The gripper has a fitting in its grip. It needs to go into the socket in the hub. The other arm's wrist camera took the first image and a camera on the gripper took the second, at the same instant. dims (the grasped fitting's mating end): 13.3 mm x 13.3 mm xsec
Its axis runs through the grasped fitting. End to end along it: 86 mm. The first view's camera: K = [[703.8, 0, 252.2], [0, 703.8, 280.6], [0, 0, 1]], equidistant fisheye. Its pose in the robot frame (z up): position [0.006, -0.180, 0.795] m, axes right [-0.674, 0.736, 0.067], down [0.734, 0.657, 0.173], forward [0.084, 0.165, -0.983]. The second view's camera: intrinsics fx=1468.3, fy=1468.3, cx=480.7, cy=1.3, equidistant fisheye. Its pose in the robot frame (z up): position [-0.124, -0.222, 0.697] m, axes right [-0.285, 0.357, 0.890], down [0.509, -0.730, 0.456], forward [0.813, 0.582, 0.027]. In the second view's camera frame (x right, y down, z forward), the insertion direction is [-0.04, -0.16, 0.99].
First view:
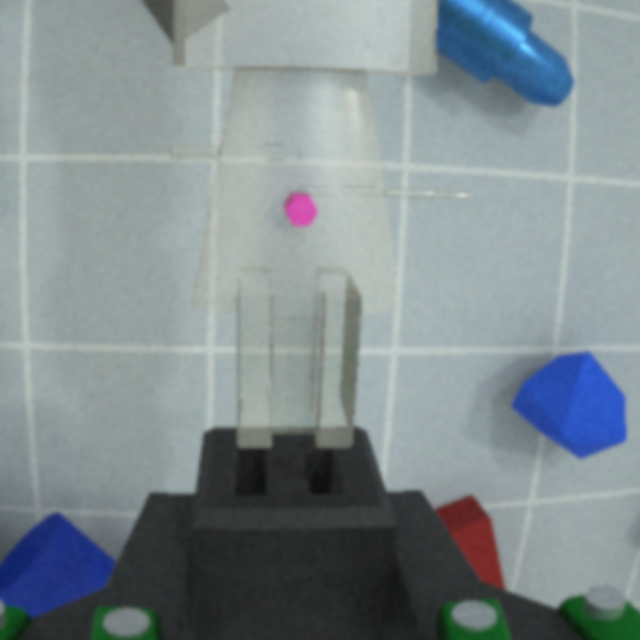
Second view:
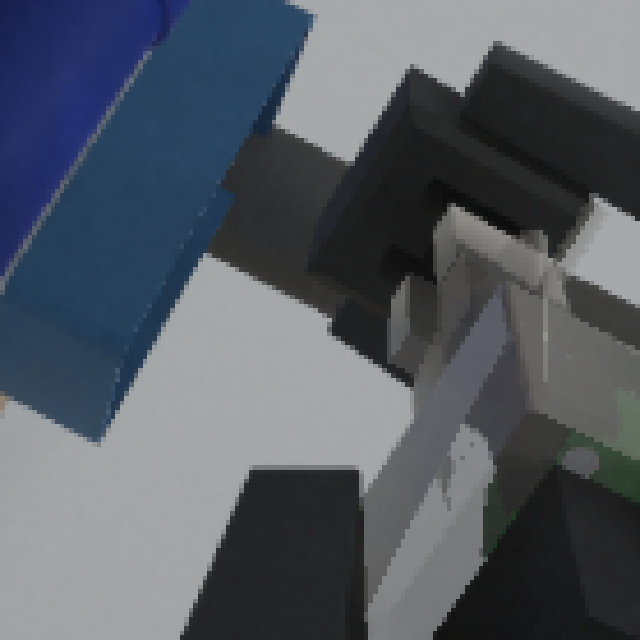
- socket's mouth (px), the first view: (286, 467)
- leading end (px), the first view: (291, 423)
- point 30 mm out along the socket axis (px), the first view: (290, 238)
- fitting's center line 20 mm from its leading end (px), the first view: (297, 265)
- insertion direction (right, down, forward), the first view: [0.00, 0.97, 0.25]
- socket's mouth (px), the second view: (454, 253)
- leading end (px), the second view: (472, 279)
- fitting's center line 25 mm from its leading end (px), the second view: (484, 367)
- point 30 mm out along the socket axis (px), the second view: (461, 354)
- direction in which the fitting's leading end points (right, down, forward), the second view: [-0.05, -0.15, 0.99]
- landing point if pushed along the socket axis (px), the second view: (470, 258)
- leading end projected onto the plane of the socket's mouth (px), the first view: (290, 474)
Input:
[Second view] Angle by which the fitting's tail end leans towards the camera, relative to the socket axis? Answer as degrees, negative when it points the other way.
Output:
0
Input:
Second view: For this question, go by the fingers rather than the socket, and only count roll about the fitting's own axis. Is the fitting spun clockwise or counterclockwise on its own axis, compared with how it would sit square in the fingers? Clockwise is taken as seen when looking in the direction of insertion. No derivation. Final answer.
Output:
clockwise
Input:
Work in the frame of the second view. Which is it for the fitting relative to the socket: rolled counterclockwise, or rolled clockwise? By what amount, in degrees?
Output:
0°
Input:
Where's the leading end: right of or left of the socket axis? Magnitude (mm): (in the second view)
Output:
1.8 mm right
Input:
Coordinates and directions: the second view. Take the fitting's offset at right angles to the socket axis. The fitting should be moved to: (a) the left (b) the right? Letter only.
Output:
a
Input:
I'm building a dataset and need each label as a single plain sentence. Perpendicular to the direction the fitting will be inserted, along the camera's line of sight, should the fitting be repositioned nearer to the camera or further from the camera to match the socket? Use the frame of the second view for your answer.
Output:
It should be repositioned nearer to the camera.
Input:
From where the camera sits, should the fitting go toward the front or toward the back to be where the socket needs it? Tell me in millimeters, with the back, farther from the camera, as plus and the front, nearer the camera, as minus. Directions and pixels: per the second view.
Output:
-0.7 mm
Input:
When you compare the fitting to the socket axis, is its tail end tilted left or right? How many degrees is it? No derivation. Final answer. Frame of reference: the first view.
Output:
1° right
